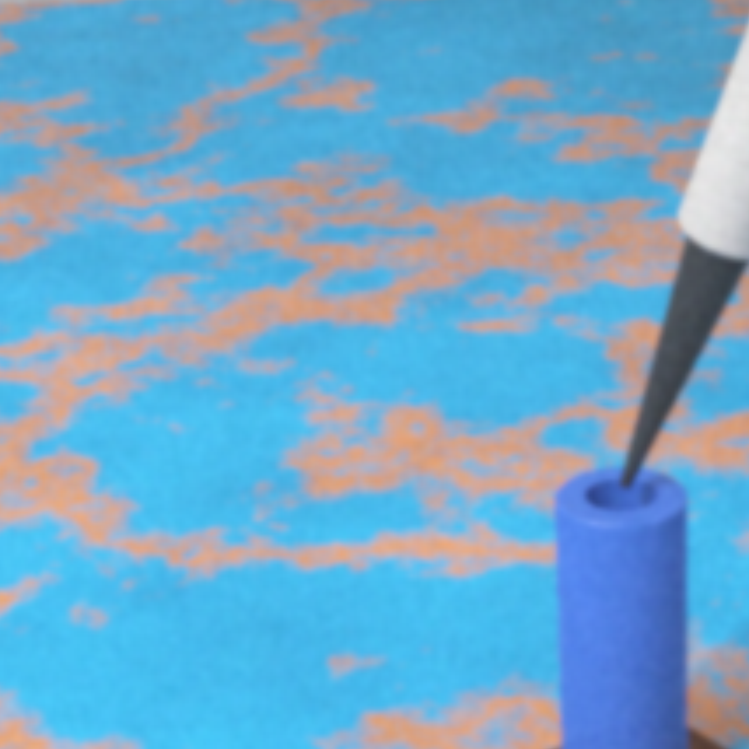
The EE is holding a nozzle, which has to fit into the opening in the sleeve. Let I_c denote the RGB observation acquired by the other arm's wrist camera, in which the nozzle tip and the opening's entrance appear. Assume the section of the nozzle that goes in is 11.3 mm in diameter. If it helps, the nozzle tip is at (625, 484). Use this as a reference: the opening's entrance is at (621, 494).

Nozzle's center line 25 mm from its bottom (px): (671, 366)
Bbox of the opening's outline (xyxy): [584, 478, 658, 511]
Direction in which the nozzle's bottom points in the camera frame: [-0.26, 0.79, 0.56]
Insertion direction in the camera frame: [0.04, 0.91, 0.41]
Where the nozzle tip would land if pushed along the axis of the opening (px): (625, 494)

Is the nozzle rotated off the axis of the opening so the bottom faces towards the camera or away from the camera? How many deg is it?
10 degrees away

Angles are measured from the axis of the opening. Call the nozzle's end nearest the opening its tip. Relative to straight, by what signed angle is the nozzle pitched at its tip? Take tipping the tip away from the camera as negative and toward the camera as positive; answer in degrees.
-10°

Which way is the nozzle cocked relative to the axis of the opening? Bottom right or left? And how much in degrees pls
18 degrees left

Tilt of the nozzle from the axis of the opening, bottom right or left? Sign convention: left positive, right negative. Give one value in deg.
18
